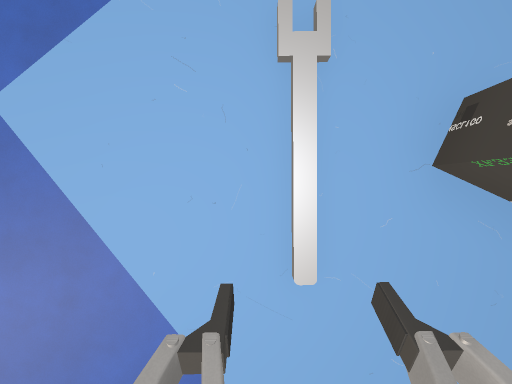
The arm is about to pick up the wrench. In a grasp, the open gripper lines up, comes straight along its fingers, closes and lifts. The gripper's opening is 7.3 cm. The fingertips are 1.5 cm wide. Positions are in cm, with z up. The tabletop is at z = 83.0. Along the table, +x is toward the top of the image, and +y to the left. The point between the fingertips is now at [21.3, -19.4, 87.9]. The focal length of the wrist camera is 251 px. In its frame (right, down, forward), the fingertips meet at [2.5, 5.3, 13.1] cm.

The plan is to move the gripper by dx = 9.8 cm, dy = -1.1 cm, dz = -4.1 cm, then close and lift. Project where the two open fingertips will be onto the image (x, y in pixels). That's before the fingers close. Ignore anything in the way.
[255, 123] and [363, 122]

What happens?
It's held firmly, and lifts cleanly.

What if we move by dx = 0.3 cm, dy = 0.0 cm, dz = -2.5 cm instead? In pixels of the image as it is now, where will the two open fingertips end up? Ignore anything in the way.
[237, 270] and [354, 269]

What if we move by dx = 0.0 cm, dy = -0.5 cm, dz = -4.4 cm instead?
[246, 266] and [351, 265]

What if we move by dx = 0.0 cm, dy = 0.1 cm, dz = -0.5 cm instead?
[232, 289] and [367, 288]

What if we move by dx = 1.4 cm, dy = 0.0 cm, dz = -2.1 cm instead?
[236, 256] and [357, 255]
